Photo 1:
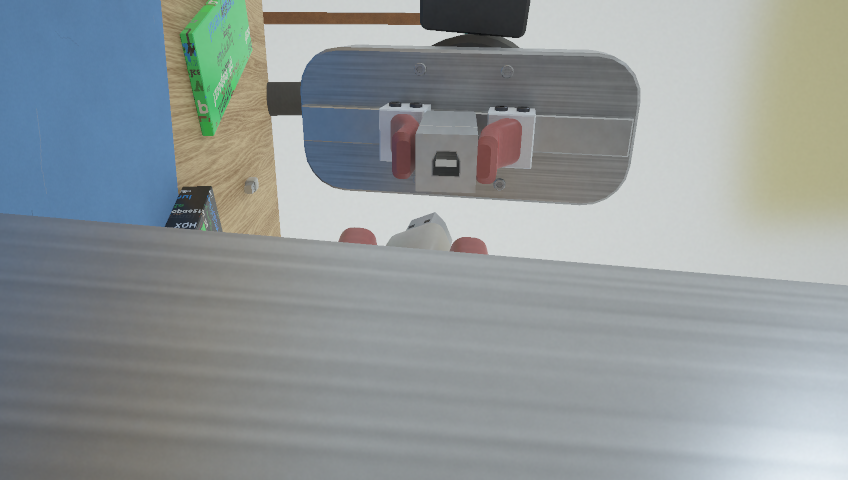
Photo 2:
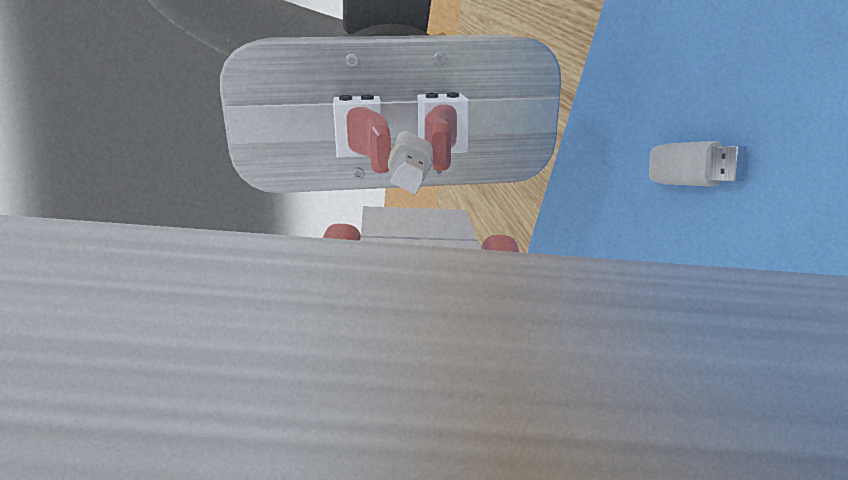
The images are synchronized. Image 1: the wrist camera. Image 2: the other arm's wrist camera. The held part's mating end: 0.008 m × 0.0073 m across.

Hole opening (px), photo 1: [446, 163]
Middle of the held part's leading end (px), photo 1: [429, 230]
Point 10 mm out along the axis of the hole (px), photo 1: [444, 172]
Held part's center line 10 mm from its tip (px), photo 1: [422, 246]
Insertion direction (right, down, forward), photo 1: [0.07, -0.37, 0.93]
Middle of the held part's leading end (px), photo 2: [408, 177]
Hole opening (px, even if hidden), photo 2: [412, 252]
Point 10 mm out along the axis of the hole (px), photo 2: [409, 231]
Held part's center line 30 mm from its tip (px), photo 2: [412, 146]
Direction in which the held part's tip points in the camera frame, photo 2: [-0.01, 0.44, -0.90]
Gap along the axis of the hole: 52.0 mm
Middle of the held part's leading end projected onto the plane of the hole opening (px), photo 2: [421, 263]
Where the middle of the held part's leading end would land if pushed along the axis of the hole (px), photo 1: [439, 170]

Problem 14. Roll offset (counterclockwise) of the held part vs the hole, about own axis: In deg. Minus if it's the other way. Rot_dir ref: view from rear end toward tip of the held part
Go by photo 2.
23

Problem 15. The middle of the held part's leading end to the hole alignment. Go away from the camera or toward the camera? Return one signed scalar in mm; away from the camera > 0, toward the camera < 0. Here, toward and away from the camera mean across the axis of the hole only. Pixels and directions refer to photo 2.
-2.5

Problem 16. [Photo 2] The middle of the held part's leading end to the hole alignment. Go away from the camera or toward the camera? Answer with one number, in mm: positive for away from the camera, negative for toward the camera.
-2.5

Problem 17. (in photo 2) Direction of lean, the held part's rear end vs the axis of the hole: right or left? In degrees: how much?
Right, 5°

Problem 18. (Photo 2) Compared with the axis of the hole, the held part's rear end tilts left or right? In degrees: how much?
Right, 5°

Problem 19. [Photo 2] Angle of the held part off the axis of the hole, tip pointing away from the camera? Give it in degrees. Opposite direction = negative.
1
